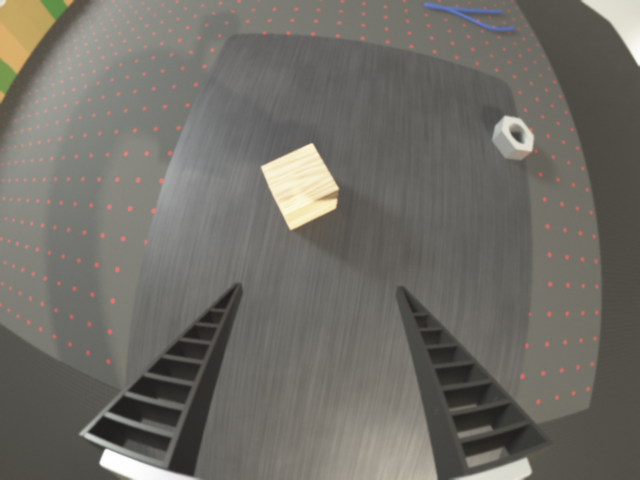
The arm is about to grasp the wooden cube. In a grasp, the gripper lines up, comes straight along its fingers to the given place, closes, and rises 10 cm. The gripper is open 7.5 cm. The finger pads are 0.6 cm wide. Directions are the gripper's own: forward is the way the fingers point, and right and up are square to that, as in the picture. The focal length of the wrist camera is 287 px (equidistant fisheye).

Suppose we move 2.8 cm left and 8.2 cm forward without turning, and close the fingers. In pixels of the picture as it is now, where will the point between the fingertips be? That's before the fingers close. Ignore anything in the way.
(282, 220)

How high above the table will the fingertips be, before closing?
1.4 cm

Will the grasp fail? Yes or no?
Yes
